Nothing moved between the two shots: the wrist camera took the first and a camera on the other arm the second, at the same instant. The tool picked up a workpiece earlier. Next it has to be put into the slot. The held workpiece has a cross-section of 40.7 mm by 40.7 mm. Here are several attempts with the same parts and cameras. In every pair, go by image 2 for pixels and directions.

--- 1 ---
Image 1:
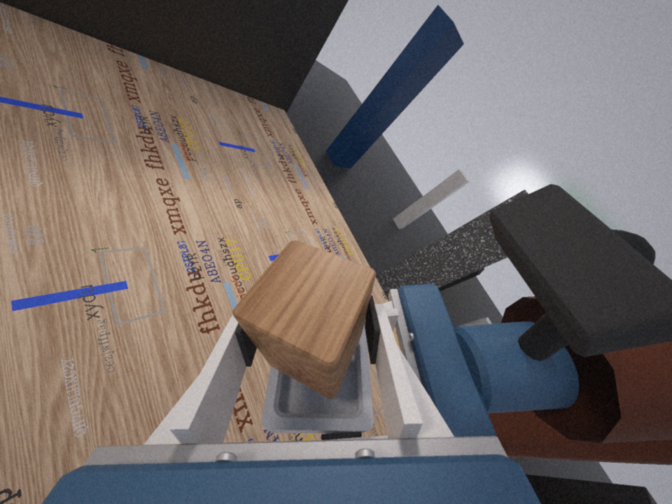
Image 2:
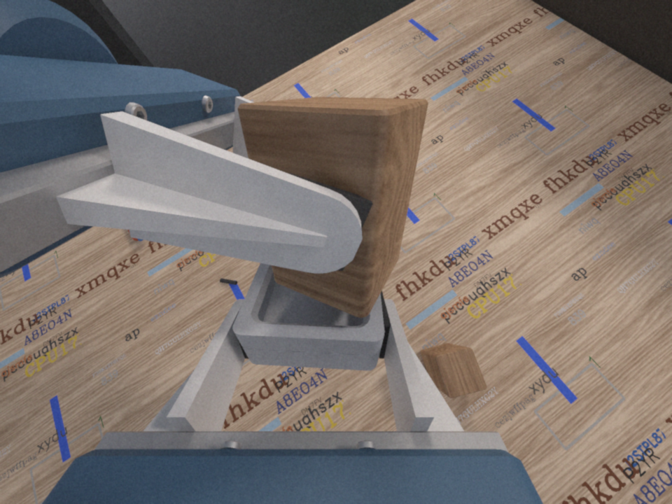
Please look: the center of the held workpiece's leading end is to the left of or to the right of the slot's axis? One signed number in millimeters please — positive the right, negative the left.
10.7

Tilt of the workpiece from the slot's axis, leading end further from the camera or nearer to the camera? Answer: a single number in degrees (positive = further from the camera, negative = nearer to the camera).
-4.8

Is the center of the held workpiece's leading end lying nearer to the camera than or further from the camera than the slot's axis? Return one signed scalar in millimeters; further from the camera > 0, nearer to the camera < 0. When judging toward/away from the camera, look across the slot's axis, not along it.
1.3
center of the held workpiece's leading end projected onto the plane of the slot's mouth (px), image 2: (339, 276)
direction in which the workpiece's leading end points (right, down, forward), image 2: [0.01, 0.81, 0.59]

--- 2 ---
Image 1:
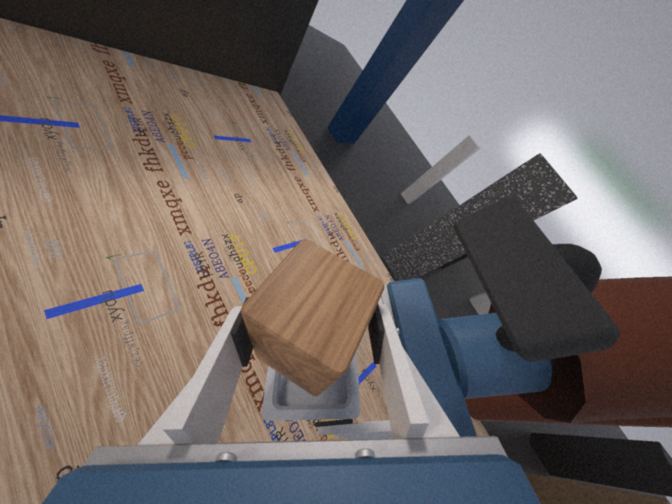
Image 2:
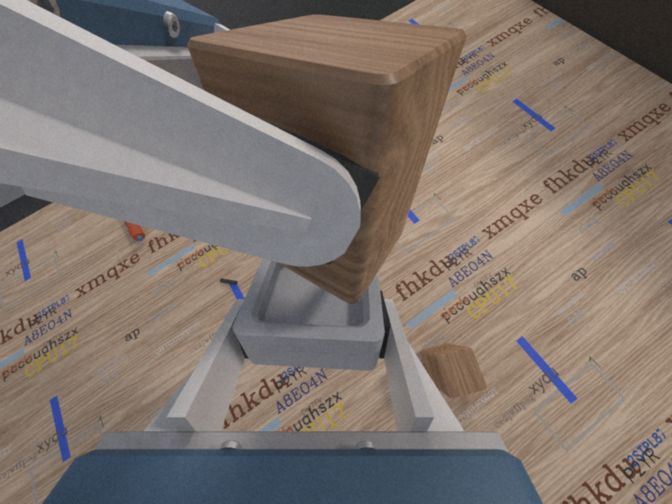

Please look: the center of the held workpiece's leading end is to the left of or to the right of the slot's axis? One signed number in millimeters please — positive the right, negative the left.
9.1

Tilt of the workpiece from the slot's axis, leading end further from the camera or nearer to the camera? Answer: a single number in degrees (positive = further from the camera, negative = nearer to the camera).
10.2

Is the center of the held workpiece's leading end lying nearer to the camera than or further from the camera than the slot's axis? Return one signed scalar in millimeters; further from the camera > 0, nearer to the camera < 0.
2.3
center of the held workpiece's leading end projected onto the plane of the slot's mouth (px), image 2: (336, 274)
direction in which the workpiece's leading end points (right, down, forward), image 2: [-0.01, 0.63, 0.78]

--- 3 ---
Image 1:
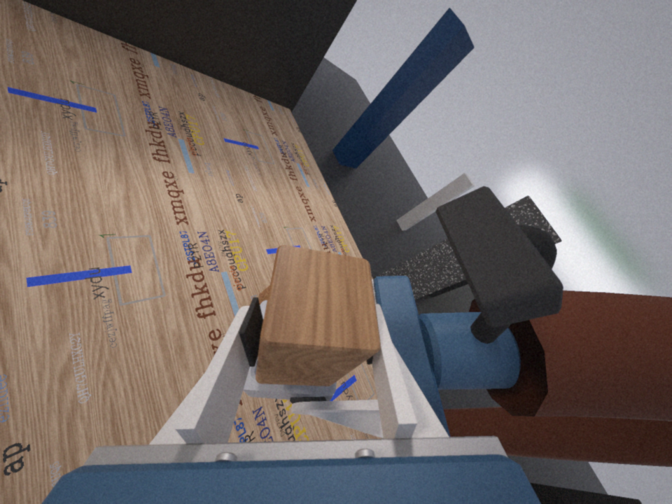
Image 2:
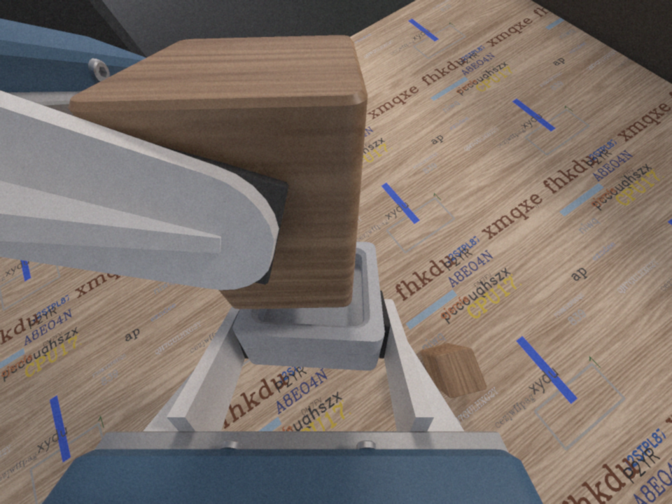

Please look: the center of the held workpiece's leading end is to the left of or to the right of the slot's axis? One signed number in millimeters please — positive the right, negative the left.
-6.7

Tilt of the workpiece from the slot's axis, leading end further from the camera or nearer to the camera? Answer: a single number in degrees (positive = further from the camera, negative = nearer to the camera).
10.1

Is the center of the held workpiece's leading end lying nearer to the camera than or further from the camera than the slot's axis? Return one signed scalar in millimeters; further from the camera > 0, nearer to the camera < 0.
-2.2
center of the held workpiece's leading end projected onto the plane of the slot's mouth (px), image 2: (300, 285)
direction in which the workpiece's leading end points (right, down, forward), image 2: [0.02, 0.63, 0.78]

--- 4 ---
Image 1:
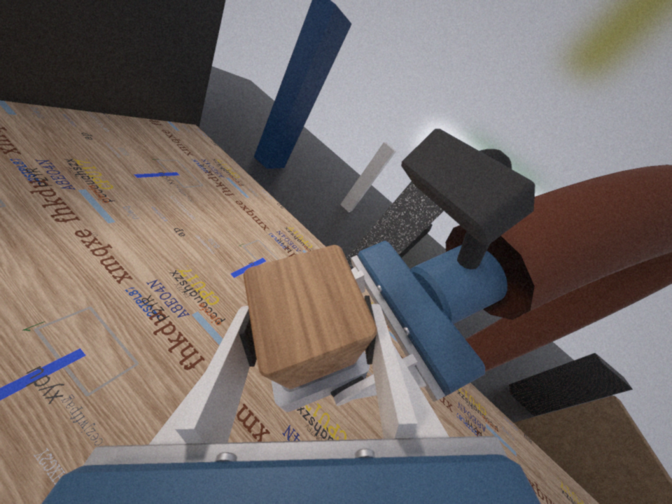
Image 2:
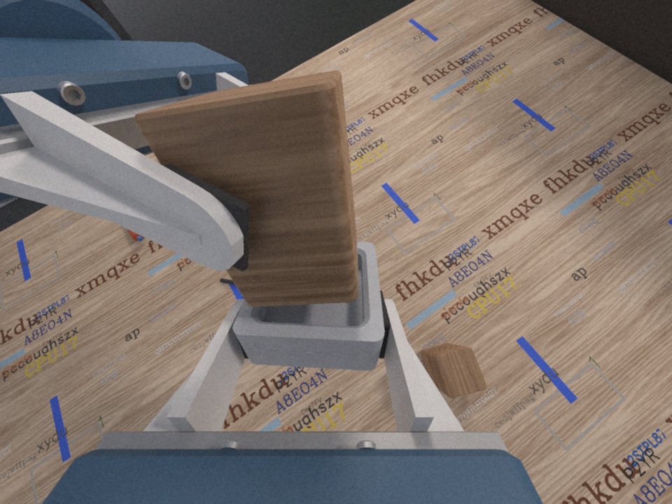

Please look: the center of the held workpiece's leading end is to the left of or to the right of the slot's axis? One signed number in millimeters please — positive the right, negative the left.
-2.4

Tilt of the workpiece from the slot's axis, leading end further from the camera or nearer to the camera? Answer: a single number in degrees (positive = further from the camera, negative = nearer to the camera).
-1.8
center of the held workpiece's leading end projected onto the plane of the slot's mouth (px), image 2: (310, 279)
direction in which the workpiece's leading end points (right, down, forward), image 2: [0.14, 0.76, 0.64]

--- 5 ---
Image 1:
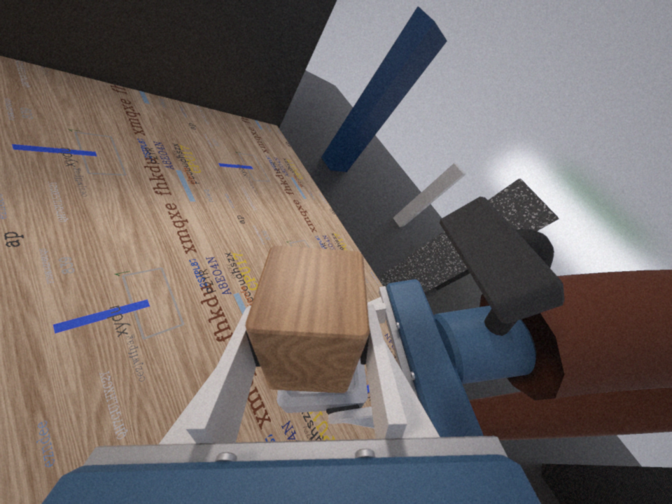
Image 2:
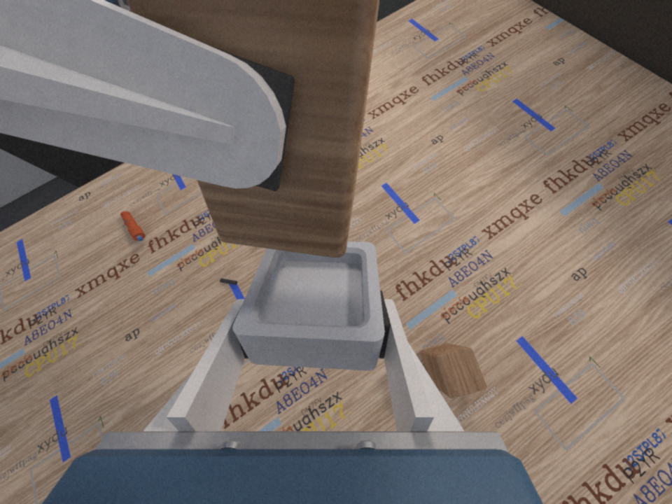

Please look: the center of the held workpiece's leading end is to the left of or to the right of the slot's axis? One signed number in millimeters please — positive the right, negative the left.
-4.7

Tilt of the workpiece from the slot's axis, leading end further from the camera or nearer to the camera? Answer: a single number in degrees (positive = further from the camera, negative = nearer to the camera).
4.4

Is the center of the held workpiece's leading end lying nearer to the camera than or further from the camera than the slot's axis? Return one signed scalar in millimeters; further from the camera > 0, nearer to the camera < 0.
6.6
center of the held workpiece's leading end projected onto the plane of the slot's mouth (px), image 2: (304, 270)
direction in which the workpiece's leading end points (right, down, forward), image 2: [-0.06, 0.71, 0.70]

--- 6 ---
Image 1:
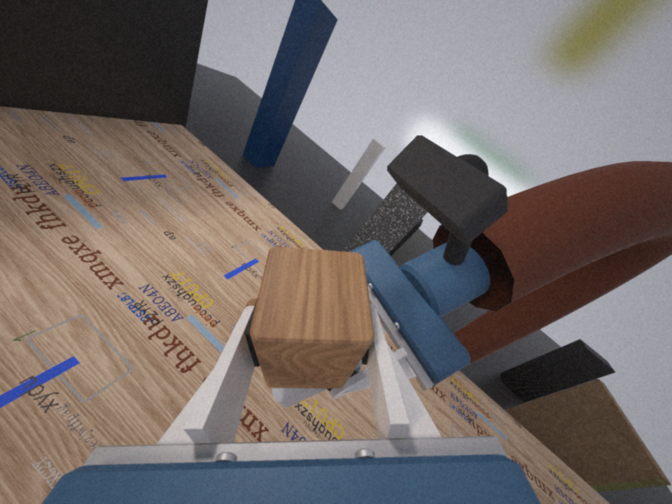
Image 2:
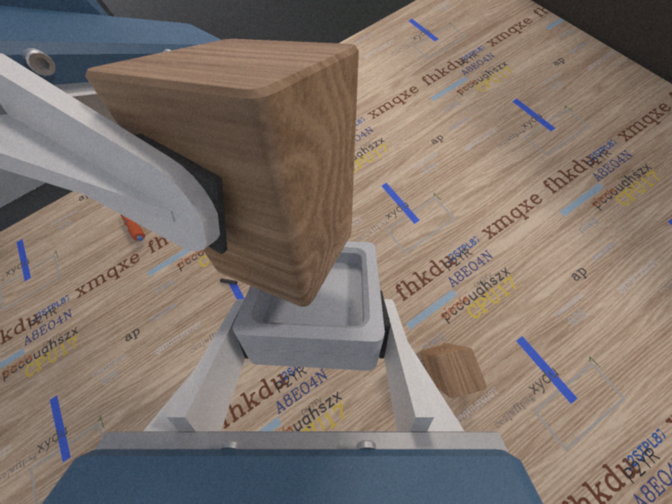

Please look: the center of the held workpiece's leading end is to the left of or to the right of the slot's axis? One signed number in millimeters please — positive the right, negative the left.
-9.6

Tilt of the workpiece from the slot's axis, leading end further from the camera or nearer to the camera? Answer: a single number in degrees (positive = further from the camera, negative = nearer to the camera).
7.5

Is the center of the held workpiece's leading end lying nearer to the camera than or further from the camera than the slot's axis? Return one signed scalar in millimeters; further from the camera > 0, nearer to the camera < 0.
4.6
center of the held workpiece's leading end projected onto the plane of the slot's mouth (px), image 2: (293, 275)
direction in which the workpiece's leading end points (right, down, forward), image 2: [0.02, 0.66, 0.75]
